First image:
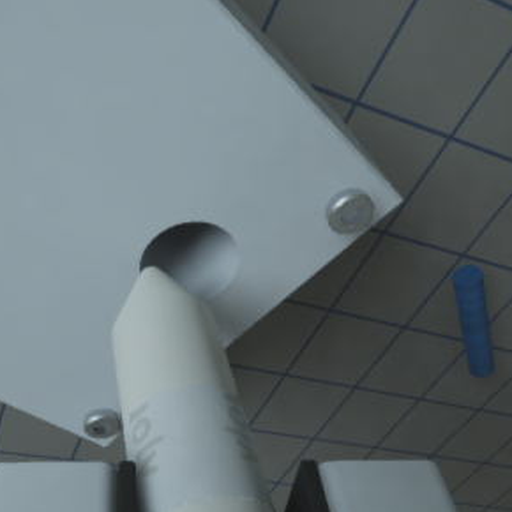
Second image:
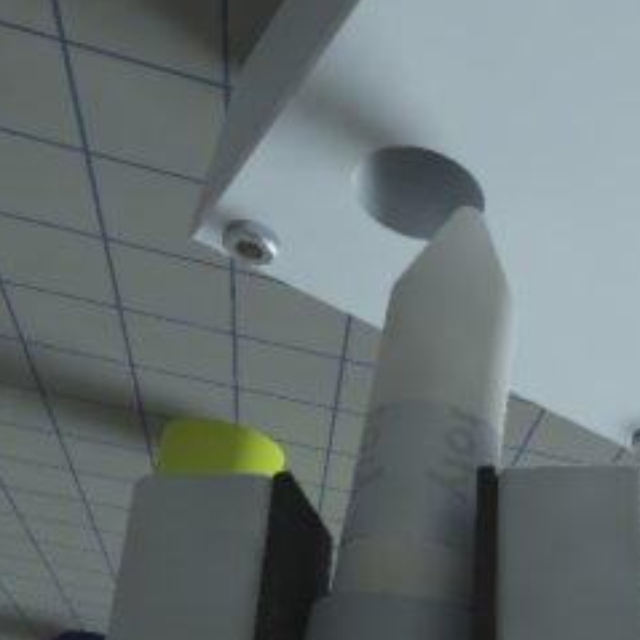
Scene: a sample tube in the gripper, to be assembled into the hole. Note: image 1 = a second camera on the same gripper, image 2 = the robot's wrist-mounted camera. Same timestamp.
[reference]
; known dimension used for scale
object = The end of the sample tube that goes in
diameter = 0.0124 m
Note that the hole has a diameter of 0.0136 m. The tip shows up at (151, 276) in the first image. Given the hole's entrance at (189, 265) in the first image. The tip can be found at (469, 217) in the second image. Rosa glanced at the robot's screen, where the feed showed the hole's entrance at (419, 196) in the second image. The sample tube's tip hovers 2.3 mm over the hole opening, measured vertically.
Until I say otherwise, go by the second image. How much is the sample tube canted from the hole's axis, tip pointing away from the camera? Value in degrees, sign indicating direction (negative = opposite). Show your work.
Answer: Tip at (469, 217)
30 mm back along its center line: (425, 481)
If it were straight, that would be at (425, 481)
The difference has a component of 0.0 px away from the camera
At about 4.85 px/mm, that's 0.0 / 4.85 = 0.0 mm
Its rear end leans asin(0.0 / 30) = 0° that way
Final answer: 0
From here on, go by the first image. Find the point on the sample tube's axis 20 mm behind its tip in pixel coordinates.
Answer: (176, 388)
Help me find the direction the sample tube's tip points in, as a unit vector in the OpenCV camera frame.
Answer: [-0.14, -0.71, 0.69]
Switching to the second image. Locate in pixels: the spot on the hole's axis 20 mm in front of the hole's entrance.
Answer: (386, 360)
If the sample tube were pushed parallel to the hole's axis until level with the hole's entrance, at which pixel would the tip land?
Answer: (472, 199)
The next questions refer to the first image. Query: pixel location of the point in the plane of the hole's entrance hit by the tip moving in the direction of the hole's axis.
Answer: (148, 266)
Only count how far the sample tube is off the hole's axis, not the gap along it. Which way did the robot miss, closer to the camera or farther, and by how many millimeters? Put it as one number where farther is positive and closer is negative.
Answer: -1.6 mm
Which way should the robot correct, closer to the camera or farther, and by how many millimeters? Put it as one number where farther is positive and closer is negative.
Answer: +1.6 mm
